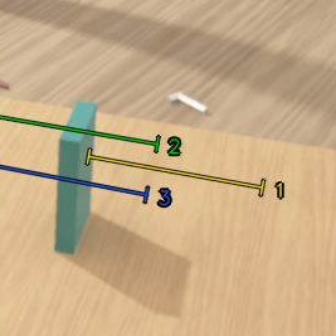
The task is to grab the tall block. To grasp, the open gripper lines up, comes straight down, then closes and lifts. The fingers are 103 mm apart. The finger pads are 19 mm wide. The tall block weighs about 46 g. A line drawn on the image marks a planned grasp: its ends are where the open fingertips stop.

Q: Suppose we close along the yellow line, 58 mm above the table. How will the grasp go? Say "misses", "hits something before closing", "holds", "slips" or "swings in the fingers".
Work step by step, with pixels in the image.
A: Open fingertips: [88, 156] and [262, 187]
Way in: a finger hits the tall block at [85, 131].
Answer: hits something before closing
